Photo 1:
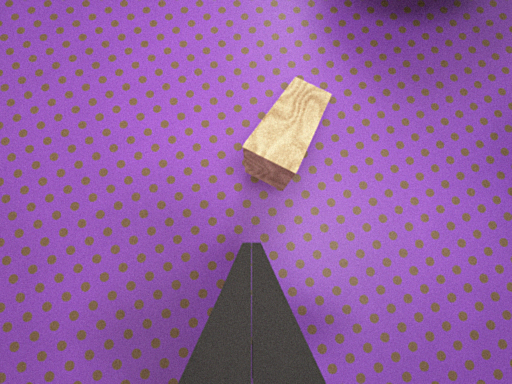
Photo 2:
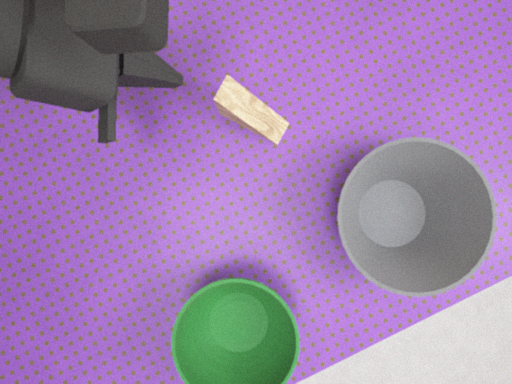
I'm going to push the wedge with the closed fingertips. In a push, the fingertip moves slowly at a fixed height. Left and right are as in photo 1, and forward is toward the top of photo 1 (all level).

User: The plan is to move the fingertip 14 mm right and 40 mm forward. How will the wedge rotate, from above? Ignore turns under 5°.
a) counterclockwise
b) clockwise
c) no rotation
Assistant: c
